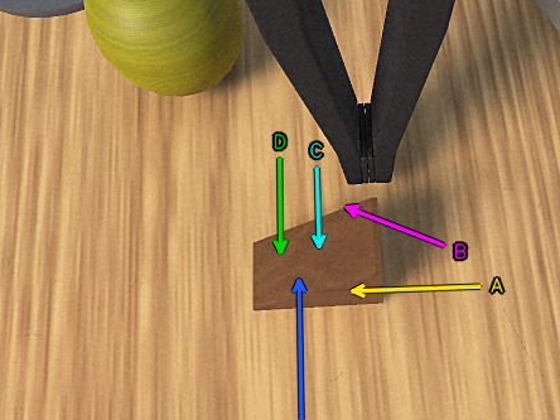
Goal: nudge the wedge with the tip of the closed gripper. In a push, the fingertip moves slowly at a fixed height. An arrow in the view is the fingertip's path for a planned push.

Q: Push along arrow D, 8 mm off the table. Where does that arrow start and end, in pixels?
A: From (279, 158) to (280, 251)

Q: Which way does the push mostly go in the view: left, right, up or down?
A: down

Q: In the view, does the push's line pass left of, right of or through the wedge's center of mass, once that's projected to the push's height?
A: Left of it

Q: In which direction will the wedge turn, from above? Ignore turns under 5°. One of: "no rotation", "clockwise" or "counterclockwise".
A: counterclockwise
